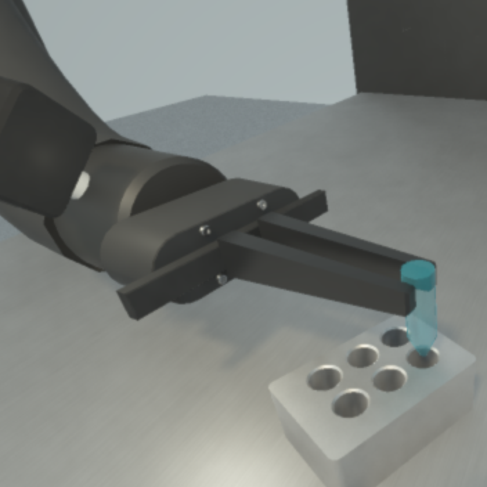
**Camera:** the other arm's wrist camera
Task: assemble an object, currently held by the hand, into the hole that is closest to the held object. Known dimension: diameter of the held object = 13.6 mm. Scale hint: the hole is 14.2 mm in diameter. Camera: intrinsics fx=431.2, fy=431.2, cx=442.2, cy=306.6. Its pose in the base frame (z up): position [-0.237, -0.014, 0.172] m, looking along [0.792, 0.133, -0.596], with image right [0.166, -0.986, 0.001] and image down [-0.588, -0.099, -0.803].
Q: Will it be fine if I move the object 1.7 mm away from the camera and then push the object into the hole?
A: No. That move goes the wrong way. Tilt the object's tail end 2 degrees away from the camera, pivoting on its leading end. Shift the object 1.7 mm towards the camera. Then push it straight in.
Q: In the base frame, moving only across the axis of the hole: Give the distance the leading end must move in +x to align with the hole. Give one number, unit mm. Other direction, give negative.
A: -1.7
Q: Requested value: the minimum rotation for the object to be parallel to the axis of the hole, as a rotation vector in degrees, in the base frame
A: [1, 3, 0]
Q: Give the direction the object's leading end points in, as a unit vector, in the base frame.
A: [0.05, -0.01, -1.00]
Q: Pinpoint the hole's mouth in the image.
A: (423,356)
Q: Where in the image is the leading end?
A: (423,353)
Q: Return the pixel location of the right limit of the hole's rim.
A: (438,355)
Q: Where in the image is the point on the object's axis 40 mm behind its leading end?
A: (418,285)
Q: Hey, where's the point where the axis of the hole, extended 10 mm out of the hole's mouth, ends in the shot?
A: (422,340)
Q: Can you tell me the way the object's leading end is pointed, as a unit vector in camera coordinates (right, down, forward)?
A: [0.02, 0.78, 0.63]
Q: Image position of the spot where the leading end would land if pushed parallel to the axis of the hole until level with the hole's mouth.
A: (423,354)
